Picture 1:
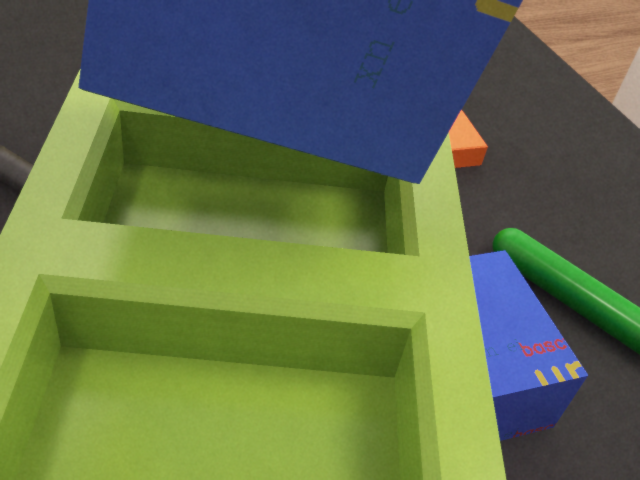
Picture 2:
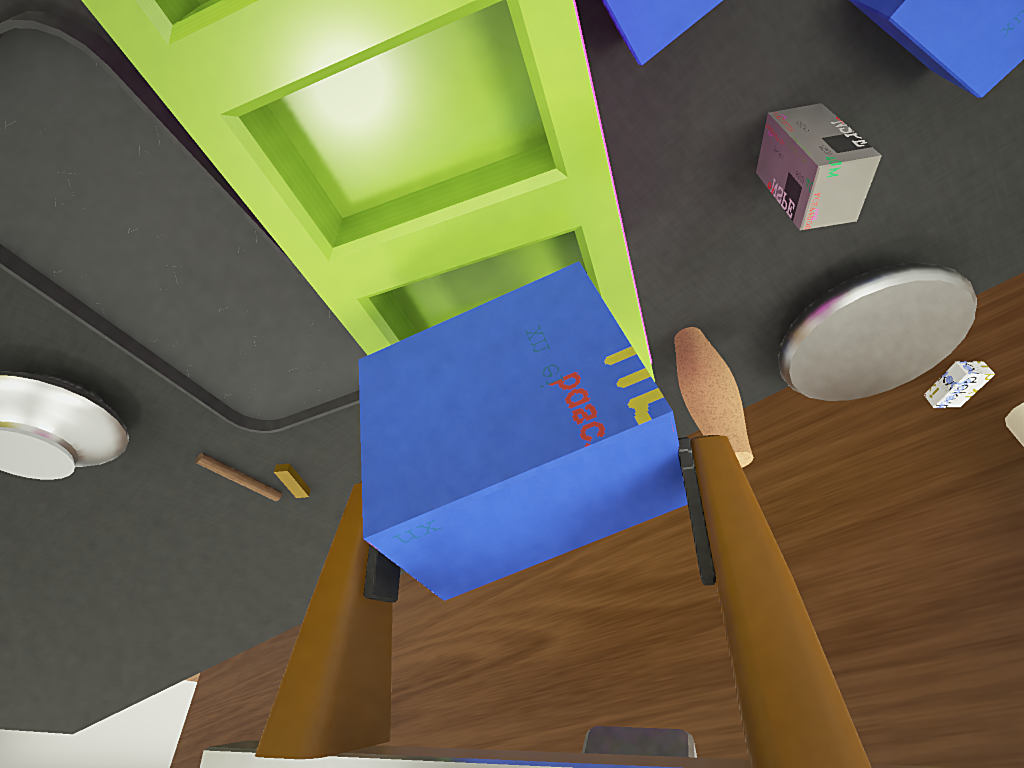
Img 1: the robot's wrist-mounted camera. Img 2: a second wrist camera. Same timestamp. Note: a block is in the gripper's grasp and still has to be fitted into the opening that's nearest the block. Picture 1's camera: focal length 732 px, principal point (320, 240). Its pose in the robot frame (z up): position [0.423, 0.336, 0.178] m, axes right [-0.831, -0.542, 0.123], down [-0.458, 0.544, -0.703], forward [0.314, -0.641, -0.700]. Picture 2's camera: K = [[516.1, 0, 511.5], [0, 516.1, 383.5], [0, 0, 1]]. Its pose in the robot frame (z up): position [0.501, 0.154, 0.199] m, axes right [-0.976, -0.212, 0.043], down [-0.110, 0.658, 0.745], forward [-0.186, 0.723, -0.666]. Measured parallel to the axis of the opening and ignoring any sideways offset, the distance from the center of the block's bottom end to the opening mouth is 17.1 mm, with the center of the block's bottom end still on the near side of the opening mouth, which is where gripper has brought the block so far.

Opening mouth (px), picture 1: (253, 169)
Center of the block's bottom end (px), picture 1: (263, 88)
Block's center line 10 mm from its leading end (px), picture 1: (279, 39)
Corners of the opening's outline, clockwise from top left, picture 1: (118, 102), (398, 134), (407, 247), (76, 211)
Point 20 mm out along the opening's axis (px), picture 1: (260, 79)
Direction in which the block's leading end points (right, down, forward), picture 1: [-0.32, 0.67, 0.67]
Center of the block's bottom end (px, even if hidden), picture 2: (490, 354)
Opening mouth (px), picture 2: (489, 316)
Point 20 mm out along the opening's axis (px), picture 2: (490, 368)
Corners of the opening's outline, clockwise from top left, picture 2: (367, 302), (575, 234), (603, 328), (423, 379)
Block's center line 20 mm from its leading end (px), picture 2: (507, 410)
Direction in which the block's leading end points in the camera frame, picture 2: [-0.23, -0.67, 0.70]
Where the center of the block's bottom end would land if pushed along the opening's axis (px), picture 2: (489, 310)
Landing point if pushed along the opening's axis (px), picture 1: (257, 163)
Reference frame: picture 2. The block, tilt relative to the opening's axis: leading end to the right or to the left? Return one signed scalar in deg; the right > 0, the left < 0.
-11
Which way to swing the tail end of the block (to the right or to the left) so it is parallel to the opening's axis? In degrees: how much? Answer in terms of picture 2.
Left, 11°
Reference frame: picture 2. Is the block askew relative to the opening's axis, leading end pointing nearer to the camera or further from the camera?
Further
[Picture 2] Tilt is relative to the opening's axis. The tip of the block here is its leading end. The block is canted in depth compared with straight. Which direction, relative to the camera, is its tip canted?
Away from the camera
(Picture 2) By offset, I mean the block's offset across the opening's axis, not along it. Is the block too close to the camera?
Yes.
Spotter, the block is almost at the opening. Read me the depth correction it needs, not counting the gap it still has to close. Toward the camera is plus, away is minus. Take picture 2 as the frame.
-2.0 mm
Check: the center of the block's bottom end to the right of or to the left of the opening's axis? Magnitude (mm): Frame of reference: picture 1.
Right, 0.8 mm
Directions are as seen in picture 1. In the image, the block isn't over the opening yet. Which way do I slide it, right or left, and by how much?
Left, 0.8 mm
